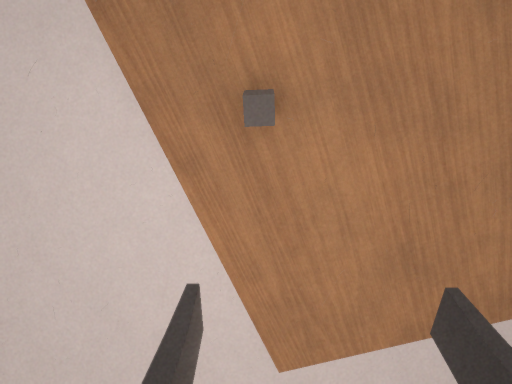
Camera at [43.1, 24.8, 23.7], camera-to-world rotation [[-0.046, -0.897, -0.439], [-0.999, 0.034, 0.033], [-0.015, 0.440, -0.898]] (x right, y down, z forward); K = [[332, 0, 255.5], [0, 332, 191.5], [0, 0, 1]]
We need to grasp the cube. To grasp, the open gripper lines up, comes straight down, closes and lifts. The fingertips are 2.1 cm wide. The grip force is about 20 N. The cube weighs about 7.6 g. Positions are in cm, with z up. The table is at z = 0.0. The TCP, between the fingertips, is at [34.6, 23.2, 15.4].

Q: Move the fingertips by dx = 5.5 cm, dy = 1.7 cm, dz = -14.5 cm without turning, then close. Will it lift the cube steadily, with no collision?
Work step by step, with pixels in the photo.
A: Open fingertips: [201, 80] and [321, 81]
Their height above the table: 1.0 cm
Way in: clear.
The fingers overlap it by 1.1 cm from their tips.
Width at the pads: 1.9 cm
Once gripped, the pads press on it head-on.
Weight: about 7.6 g
Center of mass: [259, 107], 1.0 cm horizontally from the middle of where it's gripped
The pads can hold that.
Answer: Yes
